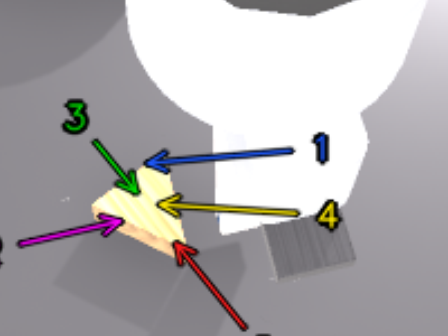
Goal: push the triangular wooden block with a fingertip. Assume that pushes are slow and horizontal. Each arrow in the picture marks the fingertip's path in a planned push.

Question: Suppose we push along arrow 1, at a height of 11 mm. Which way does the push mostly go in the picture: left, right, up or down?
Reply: left

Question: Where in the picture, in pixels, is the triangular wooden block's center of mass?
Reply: (147, 208)

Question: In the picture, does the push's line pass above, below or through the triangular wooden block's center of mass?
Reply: Above it

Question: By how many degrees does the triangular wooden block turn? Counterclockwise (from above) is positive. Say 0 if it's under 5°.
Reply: 38
